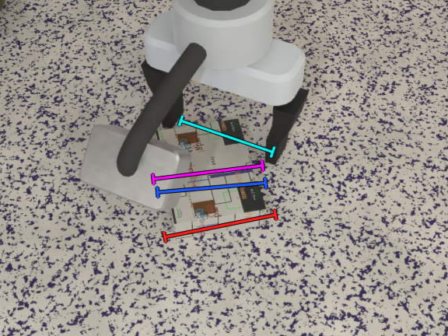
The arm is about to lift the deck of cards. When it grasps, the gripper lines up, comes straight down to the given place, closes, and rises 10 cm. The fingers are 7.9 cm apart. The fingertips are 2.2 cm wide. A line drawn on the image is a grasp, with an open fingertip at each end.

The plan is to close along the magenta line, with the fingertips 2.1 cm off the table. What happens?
The fingers miss it, and close on air.
